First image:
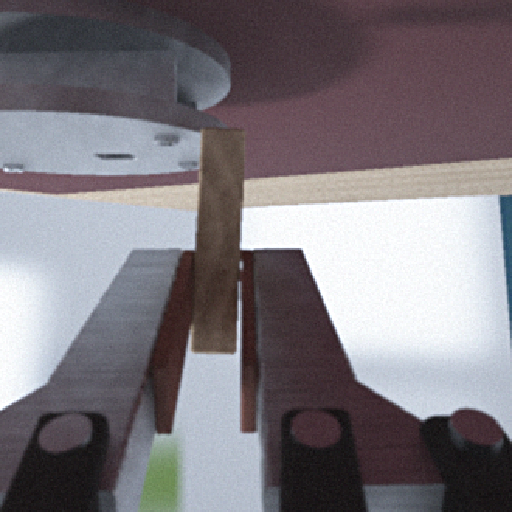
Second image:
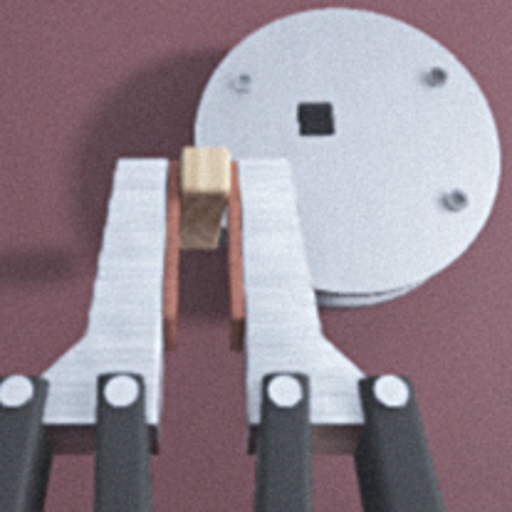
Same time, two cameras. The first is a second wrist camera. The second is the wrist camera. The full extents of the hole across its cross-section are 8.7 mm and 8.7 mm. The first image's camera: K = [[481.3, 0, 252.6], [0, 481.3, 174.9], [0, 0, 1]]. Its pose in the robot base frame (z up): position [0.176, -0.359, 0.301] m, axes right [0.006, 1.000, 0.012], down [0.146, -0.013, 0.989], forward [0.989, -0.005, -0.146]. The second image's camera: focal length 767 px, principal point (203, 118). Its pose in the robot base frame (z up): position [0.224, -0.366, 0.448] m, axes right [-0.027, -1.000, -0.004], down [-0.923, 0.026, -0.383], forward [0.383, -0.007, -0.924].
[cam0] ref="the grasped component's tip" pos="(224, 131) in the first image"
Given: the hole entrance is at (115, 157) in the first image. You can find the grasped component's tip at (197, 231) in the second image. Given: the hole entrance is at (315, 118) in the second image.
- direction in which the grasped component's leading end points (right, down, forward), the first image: [0.04, -0.99, 0.12]
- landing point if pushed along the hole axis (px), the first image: (224, 129)
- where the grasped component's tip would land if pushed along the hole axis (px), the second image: (197, 231)
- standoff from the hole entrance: 0.4 mm
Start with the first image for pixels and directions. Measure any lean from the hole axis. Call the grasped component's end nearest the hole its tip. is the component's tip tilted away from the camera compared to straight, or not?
no
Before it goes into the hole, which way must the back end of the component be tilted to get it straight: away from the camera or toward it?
The back end must be tilted 2° toward the camera.
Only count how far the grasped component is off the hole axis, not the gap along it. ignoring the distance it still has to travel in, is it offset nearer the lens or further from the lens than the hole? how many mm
nearer the lens, 31.9 mm
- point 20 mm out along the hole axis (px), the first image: (113, 237)
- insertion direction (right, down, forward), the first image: [-0.01, -0.99, 0.15]
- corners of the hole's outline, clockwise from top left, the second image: (296, 102), (331, 101), (335, 135), (298, 136)
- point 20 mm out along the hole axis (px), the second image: (327, 83)
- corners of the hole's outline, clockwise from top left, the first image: (92, 153), (128, 153), (137, 159), (103, 160)
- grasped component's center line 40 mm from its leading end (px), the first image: (214, 344)
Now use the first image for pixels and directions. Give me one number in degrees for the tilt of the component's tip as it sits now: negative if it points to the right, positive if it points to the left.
-2°
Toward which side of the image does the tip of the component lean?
Right
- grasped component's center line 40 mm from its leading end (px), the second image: (205, 169)
